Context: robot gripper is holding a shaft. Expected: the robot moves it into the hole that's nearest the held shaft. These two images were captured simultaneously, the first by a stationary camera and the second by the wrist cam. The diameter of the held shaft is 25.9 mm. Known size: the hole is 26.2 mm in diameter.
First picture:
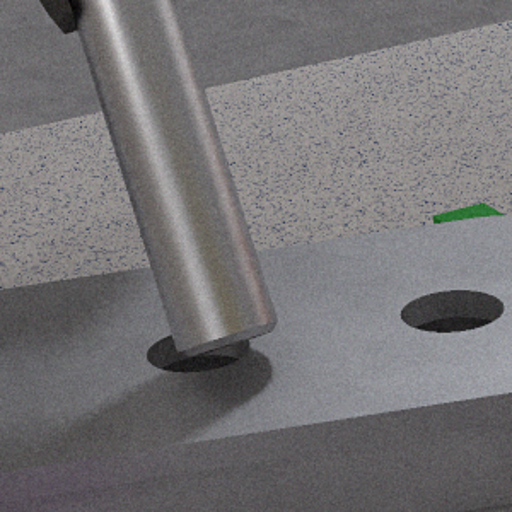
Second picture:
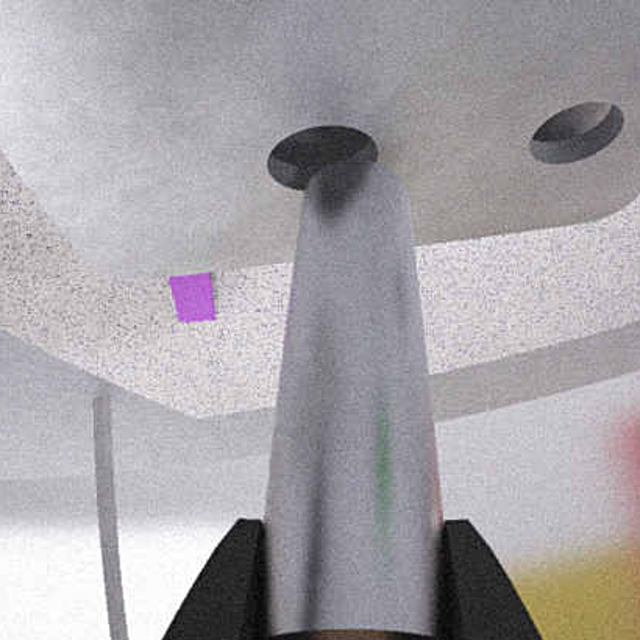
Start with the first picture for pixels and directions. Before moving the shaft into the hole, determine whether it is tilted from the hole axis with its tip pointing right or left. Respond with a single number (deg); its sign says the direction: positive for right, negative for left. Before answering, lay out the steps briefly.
Tip at (230, 344)
50 mm back along its center line: (169, 151)
If it were straight, that would be at (207, 153)
The difference has a component of 37.8 px left
At about 4.1 px/mm, that's 37.8 / 4.1 = 9.2 mm
Its back end leans asin(9.2 / 50) = 11° that way, so its tip points right
Final answer: 11

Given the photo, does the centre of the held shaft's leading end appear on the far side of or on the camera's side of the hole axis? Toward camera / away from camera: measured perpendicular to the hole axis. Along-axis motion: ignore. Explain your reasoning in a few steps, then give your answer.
The first picture: tip at (230, 344), hole at (198, 350)
The second picture: tip at (355, 201), hole at (322, 160)
Let g be the gap along the axis, d the offset away from the first picture's camera, and s the offset to the right in the first picture
s ≈ 8.0 mm
In the first picture it looks 0.3 mm out along the axis: 0.91 g + 0.4 d = 0.3
In the second picture it looks 11.1 mm out along the axis: 0.82 g - 0.57 d + 0.08 s = 11.1
Solving: g = 5.1 mm, d = -11.0 mm
Final answer: Camera's side

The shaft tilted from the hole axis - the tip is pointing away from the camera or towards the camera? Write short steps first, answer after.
If it were straight, the shaft would be seen about 66° from end-on
It's seen about 91° from end-on
Its back end leans 91 - 66 = 25° away from the camera, so its tip points towards the camera
Final answer: Towards

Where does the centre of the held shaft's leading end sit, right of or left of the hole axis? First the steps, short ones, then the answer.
Tip at (230, 344), hole at (198, 350)
Gap along the axis ≈ 5.2 mm
Pushed straight in, it lands at (232, 364)
Its miss has a component of 32.4 px right
Scale that way ≈ 4.04 px/mm
Offset = 32.4 / 4.04 = 8.0 mm
Final answer: Right

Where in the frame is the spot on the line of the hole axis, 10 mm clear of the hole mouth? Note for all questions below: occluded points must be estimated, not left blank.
(193, 313)

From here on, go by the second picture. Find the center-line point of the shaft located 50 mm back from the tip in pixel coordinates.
(354, 351)

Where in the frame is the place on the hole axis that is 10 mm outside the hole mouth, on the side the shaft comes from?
(328, 196)

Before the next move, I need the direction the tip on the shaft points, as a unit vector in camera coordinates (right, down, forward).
[0.00, -0.57, 0.82]

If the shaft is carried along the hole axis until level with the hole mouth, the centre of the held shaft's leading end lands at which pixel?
(352, 184)

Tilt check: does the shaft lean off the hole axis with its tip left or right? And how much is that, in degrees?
Right, 6°

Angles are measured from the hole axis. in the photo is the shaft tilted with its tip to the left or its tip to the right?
right
